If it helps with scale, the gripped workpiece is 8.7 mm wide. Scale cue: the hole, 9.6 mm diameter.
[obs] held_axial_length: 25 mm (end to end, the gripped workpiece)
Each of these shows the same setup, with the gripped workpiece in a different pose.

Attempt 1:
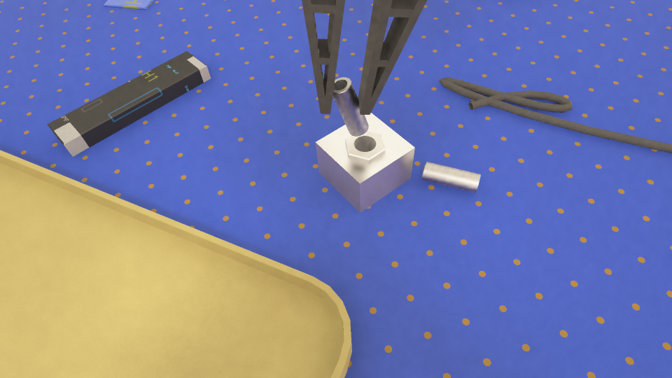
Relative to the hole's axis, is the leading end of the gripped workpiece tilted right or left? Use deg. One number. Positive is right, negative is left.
16

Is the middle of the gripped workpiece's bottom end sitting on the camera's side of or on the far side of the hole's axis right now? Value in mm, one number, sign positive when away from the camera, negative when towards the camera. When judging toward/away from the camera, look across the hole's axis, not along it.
0
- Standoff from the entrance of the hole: 9 mm

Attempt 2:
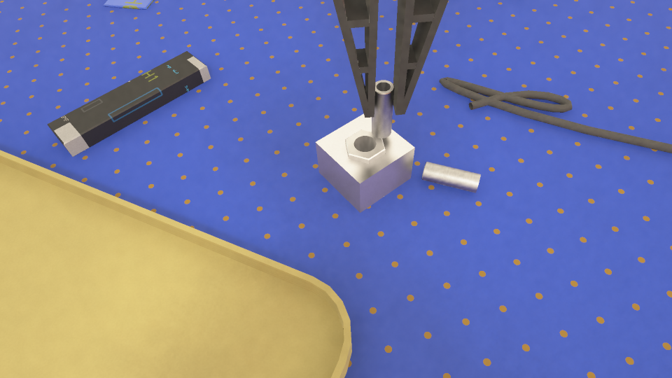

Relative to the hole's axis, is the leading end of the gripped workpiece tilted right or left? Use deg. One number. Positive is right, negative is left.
0

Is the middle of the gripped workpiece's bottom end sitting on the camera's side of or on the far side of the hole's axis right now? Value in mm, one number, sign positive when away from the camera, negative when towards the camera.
7
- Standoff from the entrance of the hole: 1 mm

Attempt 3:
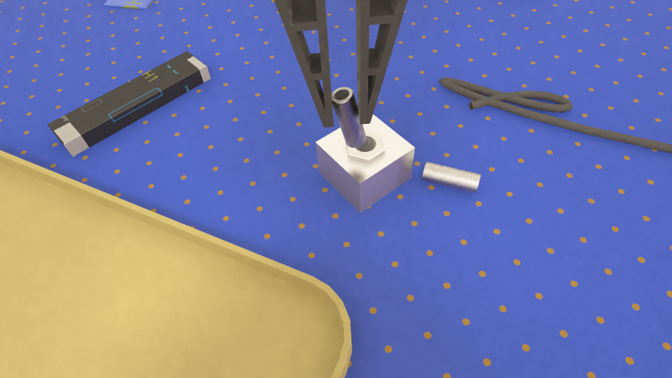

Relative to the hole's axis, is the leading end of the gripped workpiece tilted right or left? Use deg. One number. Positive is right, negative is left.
12

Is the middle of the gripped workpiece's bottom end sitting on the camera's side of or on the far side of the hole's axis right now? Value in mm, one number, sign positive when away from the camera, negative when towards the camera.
-6
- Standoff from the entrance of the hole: 9 mm

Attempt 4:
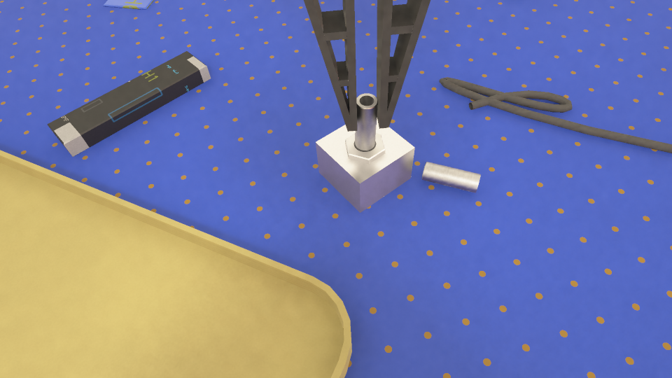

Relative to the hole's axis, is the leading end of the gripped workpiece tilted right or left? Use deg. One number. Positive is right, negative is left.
-1

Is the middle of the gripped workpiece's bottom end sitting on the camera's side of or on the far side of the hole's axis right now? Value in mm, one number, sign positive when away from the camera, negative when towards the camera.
0
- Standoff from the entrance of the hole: 1 mm
